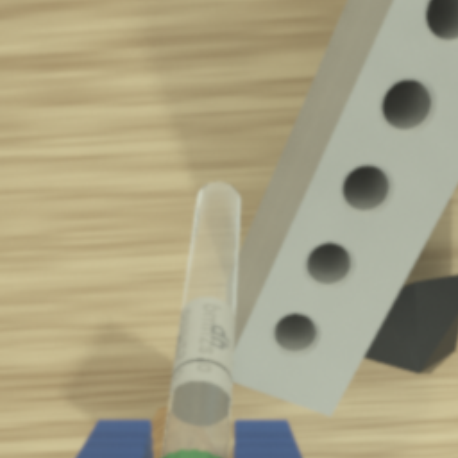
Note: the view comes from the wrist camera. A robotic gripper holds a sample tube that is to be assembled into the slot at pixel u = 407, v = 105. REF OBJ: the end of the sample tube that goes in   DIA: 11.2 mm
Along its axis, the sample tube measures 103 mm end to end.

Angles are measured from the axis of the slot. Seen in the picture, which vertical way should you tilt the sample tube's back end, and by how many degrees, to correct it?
Up, 12°

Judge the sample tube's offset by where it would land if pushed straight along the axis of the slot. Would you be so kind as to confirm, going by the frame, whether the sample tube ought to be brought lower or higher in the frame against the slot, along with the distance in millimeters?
Higher, 23 mm

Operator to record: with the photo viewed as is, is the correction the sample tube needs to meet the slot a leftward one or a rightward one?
Rightward

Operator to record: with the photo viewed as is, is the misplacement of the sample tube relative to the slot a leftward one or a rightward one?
Leftward

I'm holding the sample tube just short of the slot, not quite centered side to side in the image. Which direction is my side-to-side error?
Leftward.
